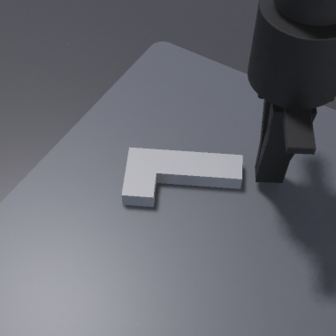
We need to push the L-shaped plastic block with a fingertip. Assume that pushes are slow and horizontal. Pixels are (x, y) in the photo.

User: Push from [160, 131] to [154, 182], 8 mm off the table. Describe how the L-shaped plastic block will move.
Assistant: It slides, and turns counterclockwise by about 35° (seen from above).
